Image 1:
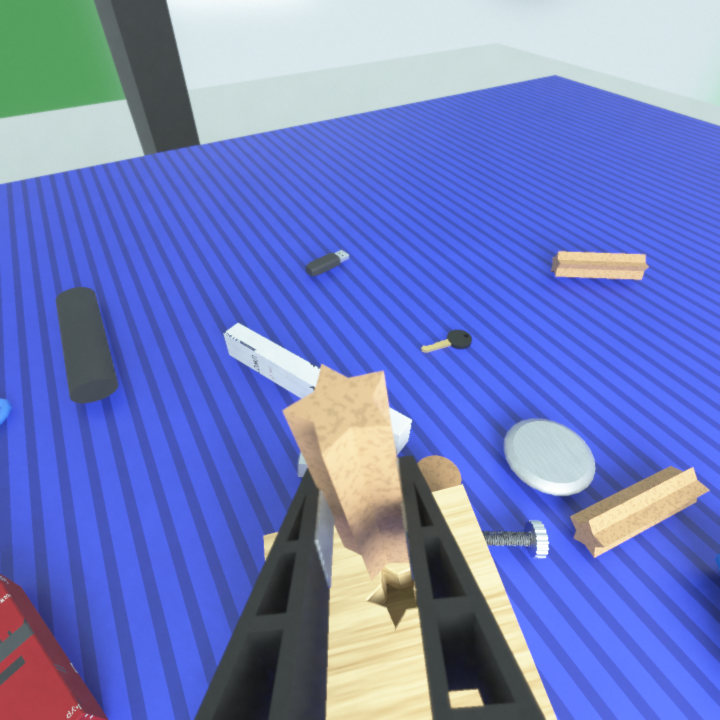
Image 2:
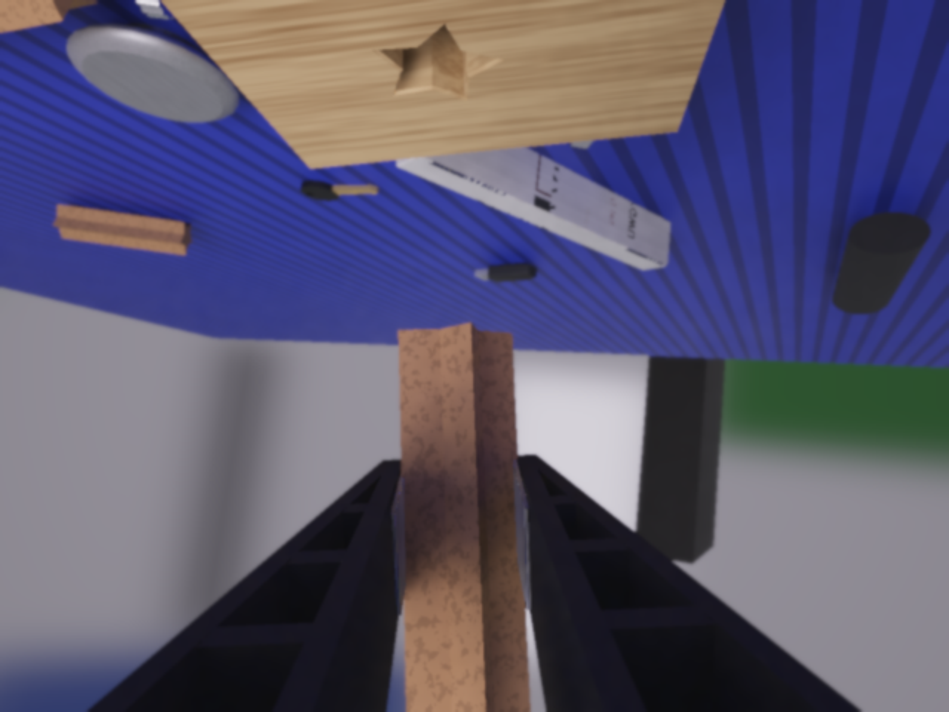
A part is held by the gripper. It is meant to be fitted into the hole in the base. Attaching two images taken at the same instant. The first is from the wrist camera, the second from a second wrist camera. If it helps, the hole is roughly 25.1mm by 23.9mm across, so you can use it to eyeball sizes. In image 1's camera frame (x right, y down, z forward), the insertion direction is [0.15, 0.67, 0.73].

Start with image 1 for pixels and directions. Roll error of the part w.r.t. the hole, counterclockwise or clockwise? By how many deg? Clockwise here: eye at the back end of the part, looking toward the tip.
clockwise, 8.4°
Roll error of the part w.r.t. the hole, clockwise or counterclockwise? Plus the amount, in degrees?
clockwise, 8.4°
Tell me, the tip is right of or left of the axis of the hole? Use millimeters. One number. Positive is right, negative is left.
-1
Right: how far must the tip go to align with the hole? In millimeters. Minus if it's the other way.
1
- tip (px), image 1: (379, 543)
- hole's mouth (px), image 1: (396, 592)
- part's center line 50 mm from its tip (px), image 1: (359, 471)
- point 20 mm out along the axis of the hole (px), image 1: (393, 577)
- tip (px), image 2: (451, 335)
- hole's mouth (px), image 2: (436, 68)
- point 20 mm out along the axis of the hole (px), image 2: (439, 157)
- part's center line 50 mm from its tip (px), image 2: (460, 599)
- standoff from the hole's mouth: 57 mm
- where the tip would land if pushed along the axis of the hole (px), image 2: (442, 68)
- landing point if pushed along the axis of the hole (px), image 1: (393, 592)
